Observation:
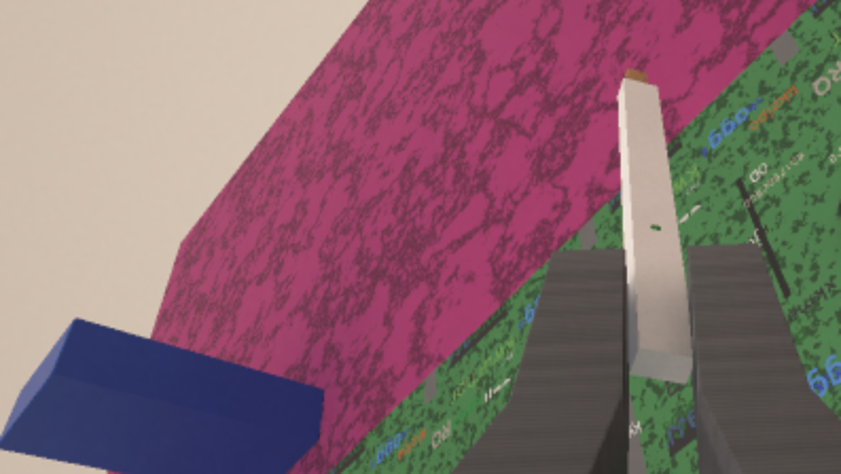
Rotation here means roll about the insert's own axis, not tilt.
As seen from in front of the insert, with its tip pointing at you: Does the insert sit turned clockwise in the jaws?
no
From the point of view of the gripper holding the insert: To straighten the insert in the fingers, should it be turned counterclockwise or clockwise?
counterclockwise
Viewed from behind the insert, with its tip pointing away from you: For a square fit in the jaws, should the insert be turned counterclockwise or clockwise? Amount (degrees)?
counterclockwise, 18.4 degrees
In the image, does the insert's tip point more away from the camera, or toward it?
away
